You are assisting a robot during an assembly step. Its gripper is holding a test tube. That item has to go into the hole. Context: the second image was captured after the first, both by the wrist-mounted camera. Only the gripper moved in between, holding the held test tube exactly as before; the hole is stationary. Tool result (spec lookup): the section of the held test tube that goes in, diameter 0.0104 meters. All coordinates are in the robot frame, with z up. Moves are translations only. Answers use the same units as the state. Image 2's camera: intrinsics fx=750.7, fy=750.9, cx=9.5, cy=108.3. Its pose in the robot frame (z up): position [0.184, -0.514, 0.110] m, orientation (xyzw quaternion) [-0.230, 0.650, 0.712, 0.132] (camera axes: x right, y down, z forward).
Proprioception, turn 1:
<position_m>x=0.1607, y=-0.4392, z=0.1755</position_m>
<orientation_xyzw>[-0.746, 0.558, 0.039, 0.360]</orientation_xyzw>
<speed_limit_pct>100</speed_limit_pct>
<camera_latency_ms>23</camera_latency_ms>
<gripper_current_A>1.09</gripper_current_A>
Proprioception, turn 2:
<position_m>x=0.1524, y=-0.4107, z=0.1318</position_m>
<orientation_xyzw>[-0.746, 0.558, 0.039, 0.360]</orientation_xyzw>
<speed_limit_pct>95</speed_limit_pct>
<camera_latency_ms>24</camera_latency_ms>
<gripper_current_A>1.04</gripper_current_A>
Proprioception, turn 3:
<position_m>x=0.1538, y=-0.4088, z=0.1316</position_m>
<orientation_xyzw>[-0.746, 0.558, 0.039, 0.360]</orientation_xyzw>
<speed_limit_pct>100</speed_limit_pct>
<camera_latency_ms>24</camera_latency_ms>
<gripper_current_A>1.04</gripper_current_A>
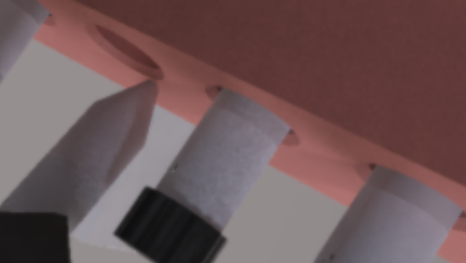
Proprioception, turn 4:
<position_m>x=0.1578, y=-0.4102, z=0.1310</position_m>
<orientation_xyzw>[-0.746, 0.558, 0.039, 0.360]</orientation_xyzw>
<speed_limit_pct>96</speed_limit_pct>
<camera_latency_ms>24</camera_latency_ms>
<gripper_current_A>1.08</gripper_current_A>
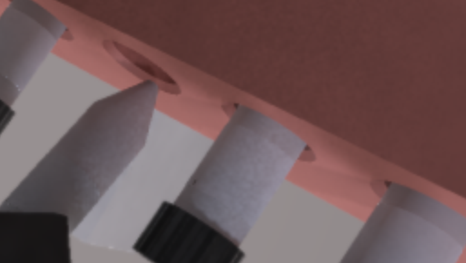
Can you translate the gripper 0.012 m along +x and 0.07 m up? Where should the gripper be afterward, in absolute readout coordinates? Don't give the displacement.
x=0.1698, y=-0.4102, z=0.2010

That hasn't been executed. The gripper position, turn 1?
x=0.1607, y=-0.4392, z=0.1755

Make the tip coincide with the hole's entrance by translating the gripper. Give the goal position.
x=0.1617, y=-0.4130, z=0.1297
